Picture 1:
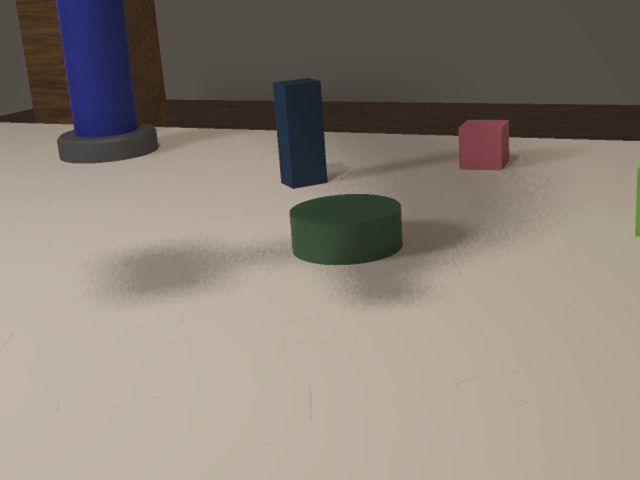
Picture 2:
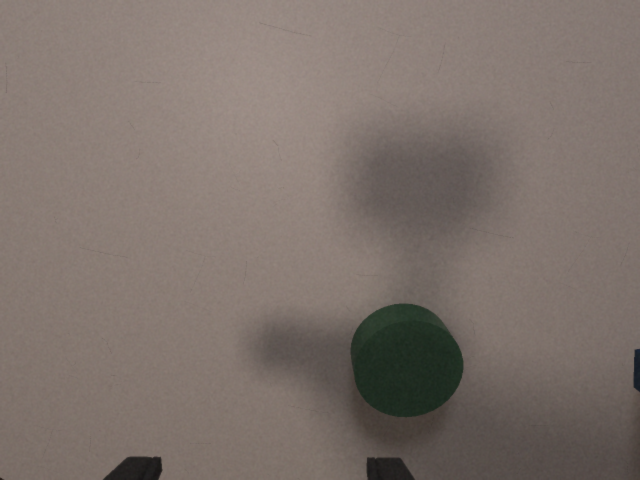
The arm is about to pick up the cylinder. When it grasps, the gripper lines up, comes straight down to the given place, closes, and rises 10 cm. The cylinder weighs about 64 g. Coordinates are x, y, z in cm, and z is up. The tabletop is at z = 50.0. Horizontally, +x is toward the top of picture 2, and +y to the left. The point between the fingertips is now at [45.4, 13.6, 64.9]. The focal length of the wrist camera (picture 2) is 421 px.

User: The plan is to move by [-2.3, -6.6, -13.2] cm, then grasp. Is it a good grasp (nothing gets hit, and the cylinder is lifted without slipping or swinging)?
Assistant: No
